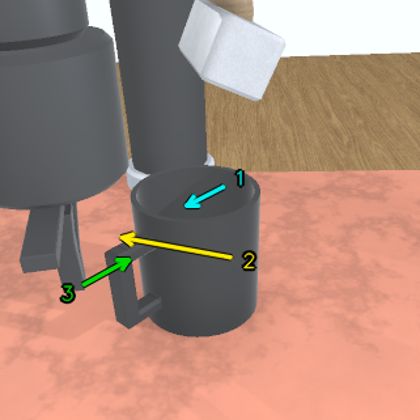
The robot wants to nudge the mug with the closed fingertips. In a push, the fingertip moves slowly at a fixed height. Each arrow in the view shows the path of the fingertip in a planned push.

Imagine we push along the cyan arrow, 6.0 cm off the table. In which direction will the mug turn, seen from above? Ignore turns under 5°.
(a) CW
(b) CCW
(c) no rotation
b
